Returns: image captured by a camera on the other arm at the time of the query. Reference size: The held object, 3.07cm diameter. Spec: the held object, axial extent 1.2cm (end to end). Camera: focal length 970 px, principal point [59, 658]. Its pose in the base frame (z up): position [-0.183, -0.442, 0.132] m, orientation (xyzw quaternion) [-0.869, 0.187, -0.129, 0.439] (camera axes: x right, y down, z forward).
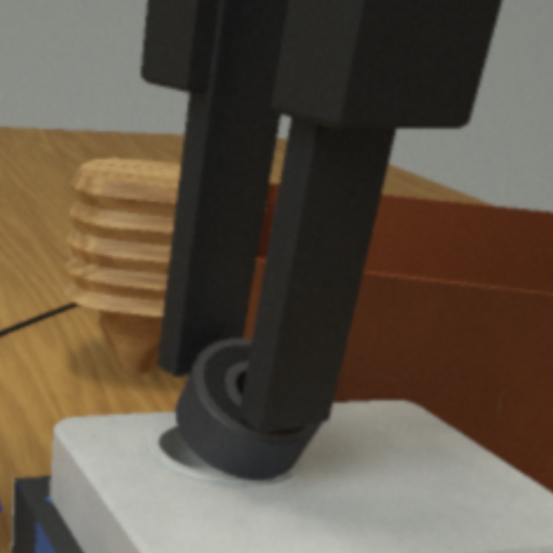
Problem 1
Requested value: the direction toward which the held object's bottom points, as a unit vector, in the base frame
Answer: [0.02, 0.44, -0.90]
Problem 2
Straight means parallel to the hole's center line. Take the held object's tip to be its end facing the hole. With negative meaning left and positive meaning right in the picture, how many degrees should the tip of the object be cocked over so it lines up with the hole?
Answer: 14.8°
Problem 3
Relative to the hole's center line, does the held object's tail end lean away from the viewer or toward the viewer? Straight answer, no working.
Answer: toward
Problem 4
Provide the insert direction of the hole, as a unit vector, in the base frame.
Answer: [0.00, 0.00, -1.00]
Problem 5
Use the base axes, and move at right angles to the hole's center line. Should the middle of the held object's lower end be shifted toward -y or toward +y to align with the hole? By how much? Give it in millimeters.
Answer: +y, 4.4 mm
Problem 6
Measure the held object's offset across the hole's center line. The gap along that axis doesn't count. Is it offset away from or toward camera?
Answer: Toward
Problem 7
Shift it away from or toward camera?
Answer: Away
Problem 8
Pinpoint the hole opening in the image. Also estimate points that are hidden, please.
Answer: [224, 447]
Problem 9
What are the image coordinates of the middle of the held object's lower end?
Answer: [239, 427]
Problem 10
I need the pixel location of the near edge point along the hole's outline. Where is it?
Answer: [219, 474]
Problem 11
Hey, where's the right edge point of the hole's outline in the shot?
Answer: [290, 457]
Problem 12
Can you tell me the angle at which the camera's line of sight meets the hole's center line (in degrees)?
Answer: 67.6 degrees
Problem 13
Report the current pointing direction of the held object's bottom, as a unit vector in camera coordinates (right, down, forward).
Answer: [-0.23, 0.49, 0.84]
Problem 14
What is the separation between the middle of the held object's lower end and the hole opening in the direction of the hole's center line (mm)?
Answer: 6.9 mm
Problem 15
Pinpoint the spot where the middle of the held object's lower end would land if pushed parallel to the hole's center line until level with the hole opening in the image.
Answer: [234, 455]
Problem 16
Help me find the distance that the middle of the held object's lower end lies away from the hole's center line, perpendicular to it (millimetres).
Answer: 4.4 mm
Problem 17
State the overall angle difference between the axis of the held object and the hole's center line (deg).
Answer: 26.1 degrees
